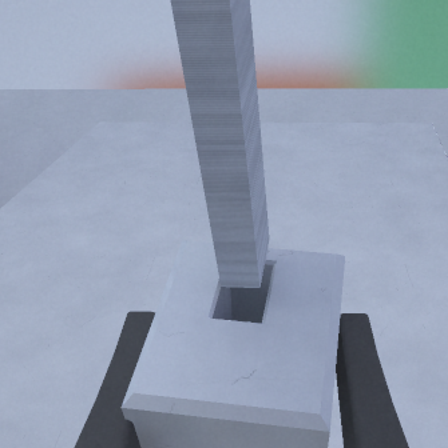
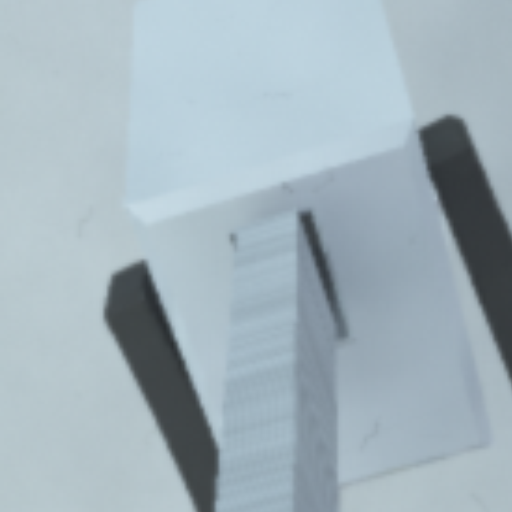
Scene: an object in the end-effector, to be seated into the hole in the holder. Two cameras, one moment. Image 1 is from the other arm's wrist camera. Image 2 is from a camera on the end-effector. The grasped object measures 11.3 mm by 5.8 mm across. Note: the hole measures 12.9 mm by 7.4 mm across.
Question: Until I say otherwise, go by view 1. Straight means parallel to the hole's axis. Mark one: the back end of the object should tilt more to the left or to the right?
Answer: right
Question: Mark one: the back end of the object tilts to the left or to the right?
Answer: left
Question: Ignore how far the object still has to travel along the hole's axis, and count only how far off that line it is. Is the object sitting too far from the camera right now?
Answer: Yes
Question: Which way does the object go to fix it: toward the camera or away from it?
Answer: Toward the camera, 2.7 mm.
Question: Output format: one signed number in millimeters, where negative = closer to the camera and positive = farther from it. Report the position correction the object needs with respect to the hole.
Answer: -2.7
